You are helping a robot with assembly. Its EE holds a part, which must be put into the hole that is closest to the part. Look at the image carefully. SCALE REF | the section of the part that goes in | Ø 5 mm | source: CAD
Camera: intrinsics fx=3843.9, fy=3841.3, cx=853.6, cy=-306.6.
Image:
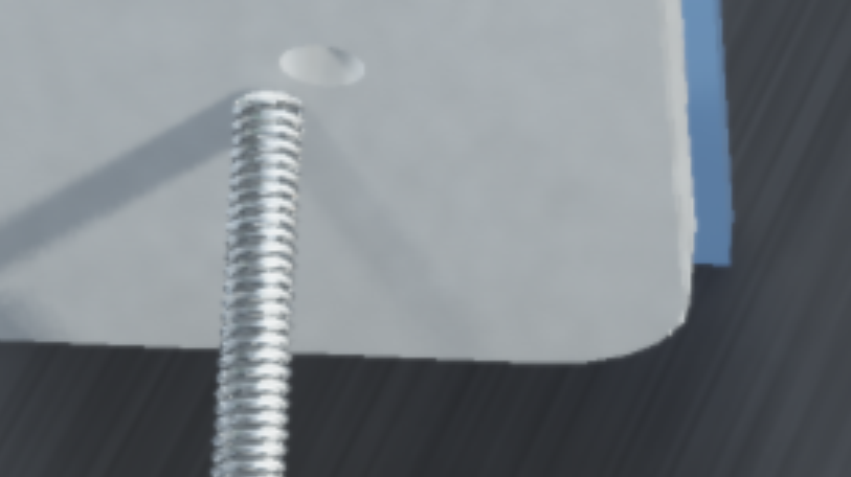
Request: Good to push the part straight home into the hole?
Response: Not yet. Tilt the part's tail end 4 deg left and 2 deg closer to the camera, pivoting on its tip. Move the part 3.2 mm right and 6.2 mm closer to the camera. Then guide it straight in.

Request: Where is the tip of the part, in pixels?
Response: (269, 104)

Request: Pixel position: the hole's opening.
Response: (322, 65)

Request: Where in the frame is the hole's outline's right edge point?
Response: (364, 71)

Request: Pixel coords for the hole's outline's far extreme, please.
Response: (319, 85)

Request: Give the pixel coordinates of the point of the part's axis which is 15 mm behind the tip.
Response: (258, 307)

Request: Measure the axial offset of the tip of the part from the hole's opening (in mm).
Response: 0.3

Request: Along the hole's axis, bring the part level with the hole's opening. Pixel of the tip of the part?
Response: (270, 100)

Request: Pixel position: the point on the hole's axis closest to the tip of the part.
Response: (321, 69)

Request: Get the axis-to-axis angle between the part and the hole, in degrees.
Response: 5
